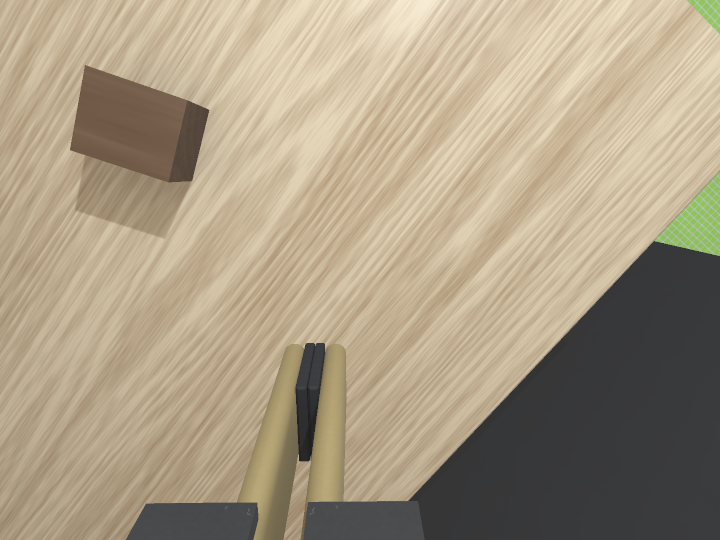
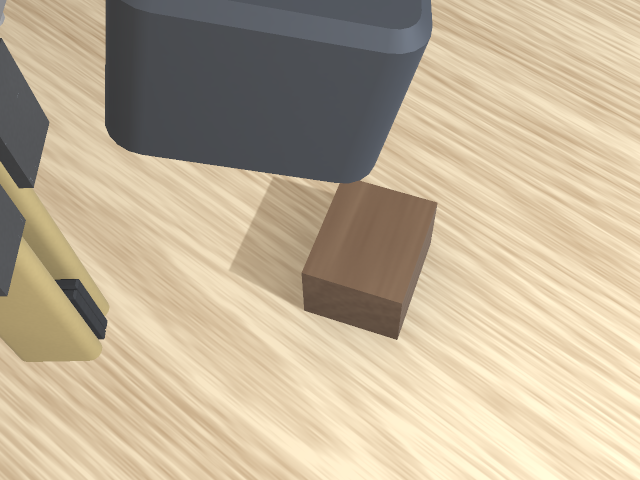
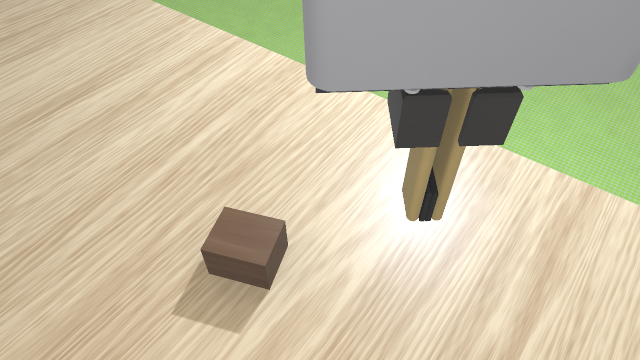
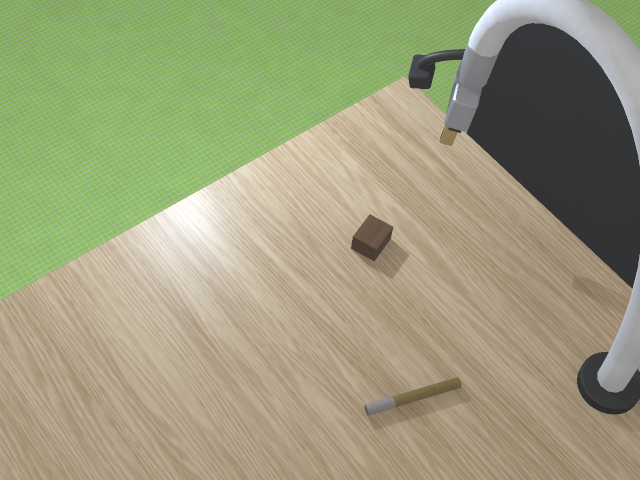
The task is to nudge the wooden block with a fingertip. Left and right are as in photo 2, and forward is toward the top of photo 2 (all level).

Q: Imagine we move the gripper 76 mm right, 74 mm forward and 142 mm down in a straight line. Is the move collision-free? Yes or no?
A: No
